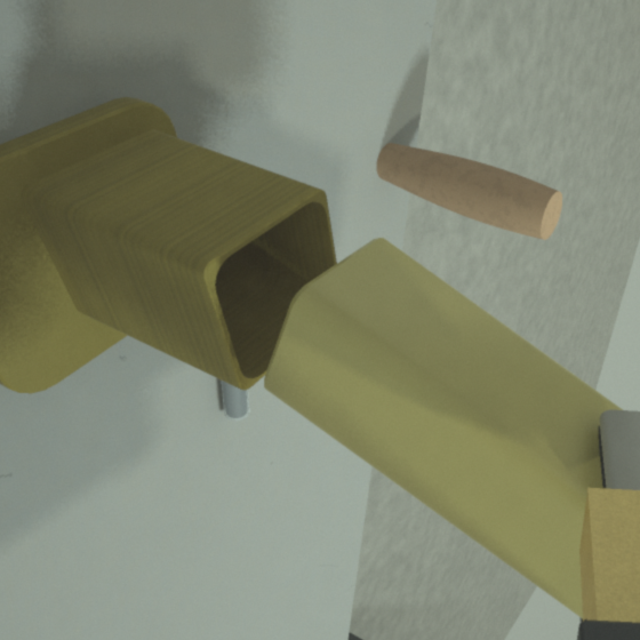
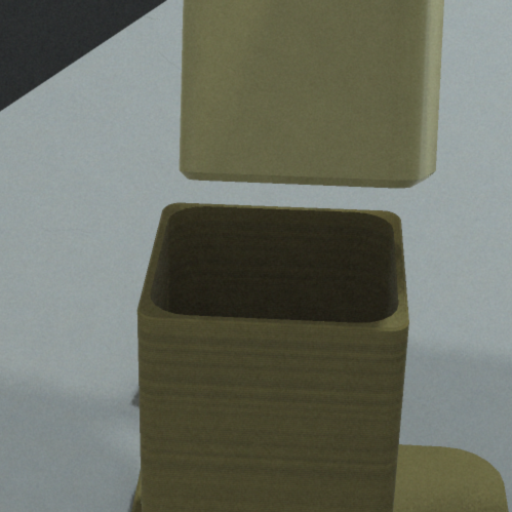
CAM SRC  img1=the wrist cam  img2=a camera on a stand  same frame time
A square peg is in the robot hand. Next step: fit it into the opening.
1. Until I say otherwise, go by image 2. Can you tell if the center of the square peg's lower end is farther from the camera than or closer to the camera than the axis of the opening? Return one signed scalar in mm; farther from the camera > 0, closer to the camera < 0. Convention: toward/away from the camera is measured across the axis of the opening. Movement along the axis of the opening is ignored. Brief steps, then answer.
Image 2: tip at x=312, y=178, opening at x=276, y=260
Image 1: tip at x=322, y=309, opening at x=284, y=290
Let g be the gap along the axis, d the offset away from image 2's camera, and s the offset to the right in image 2
s ≈ 5.0 mm
In image 2 it looks 12.6 mm out along the axis: 0.89 g + 0.46 d - 0.01 s = 12.6
In image 1 it looks 0.7 mm across the axis (down is positive): 0.64 d + 0.77 s = 0.7
Solving: g = 16.8 mm, d = -4.9 mm
=> -4.9
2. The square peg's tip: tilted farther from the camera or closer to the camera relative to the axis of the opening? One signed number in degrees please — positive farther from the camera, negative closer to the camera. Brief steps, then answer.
If it were straight, the square peg would be seen about 66° from end-on
It's seen about 87° from end-on
Its tail end leans 87 - 66 = 21° farther from the camera, so its tip points closer to the camera
=> -21
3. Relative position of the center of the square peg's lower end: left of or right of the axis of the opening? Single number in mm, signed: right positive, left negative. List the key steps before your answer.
Tip at x=312, y=178, opening at x=276, y=260
Gap along the axis ≈ 16.8 mm
Pushed straight in, it lands at x=307, y=275
Its miss has a component of 31.6 px right
Scale that way ≈ 6.3 px/mm
Offset = 31.6 / 6.3 = 5.0 mm
=> 5.0
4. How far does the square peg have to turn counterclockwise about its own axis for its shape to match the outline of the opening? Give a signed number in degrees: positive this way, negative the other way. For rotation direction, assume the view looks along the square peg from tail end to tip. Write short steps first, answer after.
Across its tip, its midline runs from x=208, y=174 to x=419, y=182
Matched to the opening, that would run from x=205, y=175 to x=420, y=181
So it's rolled about 10° clockwise
=> 10
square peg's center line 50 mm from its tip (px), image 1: x=491, y=431
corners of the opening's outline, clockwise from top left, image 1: x=208, y=269, x=323, y=193, x=341, y=305, x=246, y=388
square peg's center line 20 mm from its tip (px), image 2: x=317, y=44
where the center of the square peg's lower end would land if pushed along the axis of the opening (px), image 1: x=267, y=286
